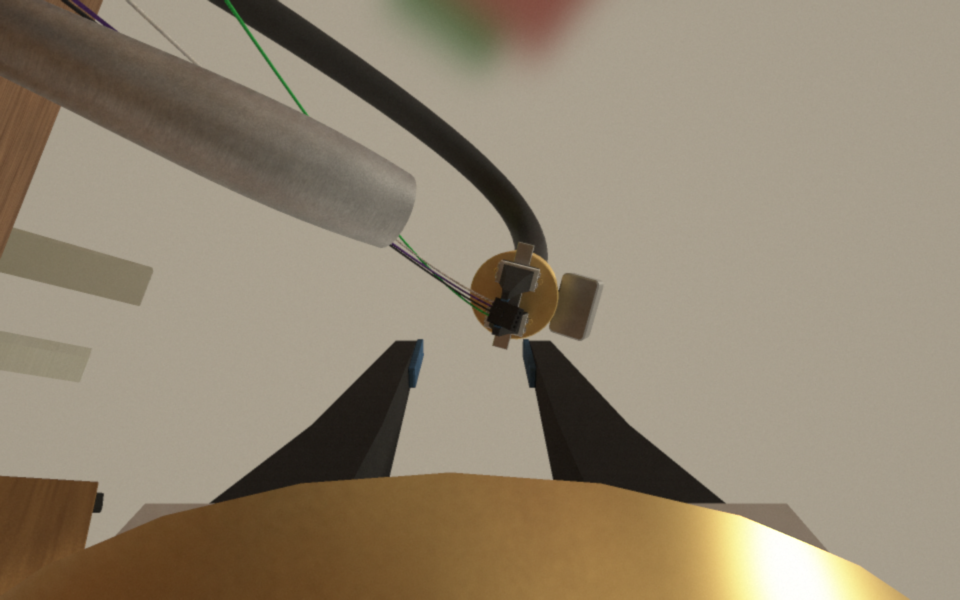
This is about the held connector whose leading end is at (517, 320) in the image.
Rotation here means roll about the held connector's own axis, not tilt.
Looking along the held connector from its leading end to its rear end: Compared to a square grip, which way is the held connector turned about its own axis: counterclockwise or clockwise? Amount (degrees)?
Clockwise, 11°
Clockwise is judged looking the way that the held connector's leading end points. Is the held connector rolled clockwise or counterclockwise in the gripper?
Counterclockwise
